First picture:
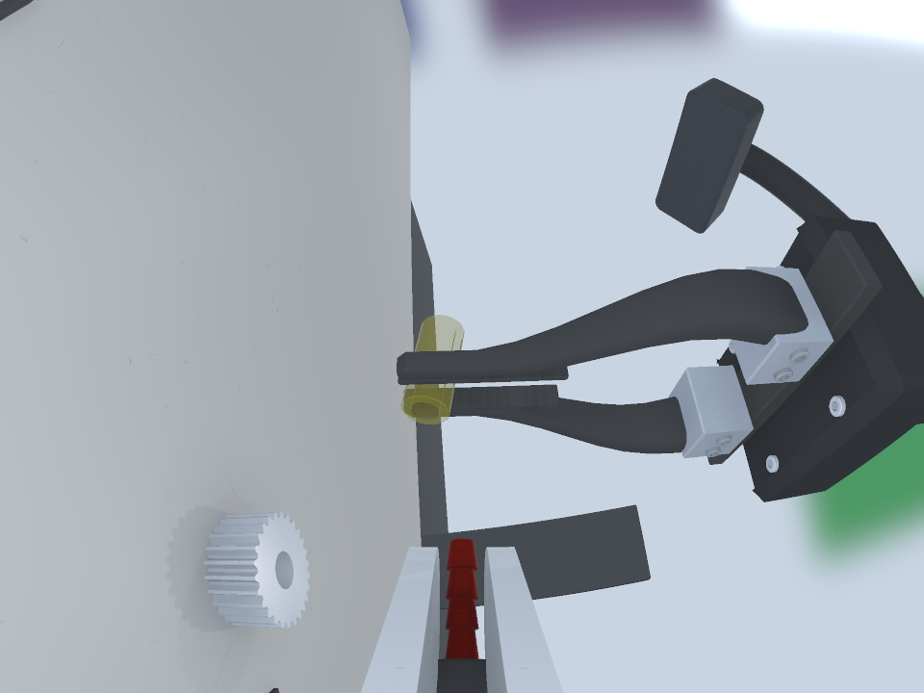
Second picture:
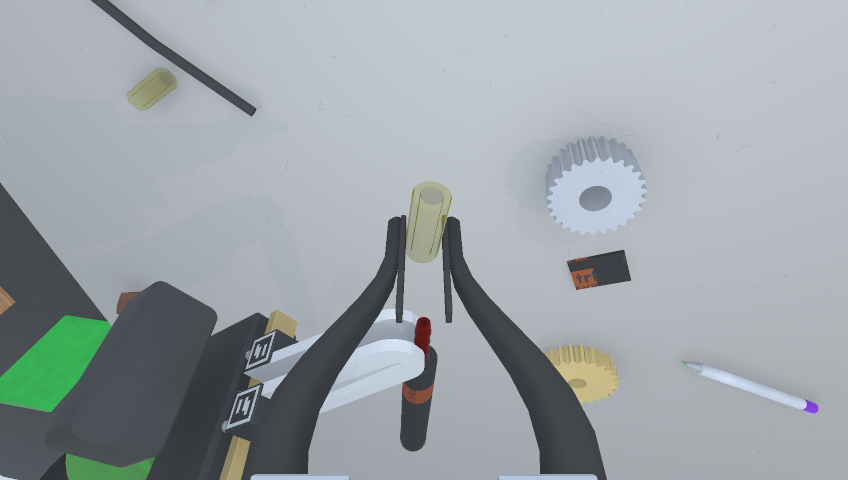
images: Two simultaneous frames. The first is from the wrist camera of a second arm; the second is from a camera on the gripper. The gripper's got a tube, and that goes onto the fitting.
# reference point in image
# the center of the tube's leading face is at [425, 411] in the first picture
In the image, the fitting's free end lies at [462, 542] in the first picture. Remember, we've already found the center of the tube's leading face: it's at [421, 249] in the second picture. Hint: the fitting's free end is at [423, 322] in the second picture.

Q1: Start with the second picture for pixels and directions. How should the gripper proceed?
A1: Tilt the tube's tail end 4.5° left and 7.4° to the far side, pivoting on its leading end. Shift the tube 3.0 mm right and 8.4 mm to the near side. Then guide it straight on.
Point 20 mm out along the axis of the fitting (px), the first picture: [462, 456]
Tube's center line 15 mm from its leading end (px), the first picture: [435, 362]
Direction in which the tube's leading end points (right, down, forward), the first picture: [-0.13, 0.74, -0.66]
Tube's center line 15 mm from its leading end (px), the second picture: [427, 220]
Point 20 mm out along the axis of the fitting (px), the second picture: [426, 289]
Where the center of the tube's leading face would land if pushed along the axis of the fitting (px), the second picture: [417, 303]
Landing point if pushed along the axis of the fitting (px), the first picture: [420, 538]

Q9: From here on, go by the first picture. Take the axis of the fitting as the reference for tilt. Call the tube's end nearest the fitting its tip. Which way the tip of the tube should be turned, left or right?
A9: It should be turned to the right.

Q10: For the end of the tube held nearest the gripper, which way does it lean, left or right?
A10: right
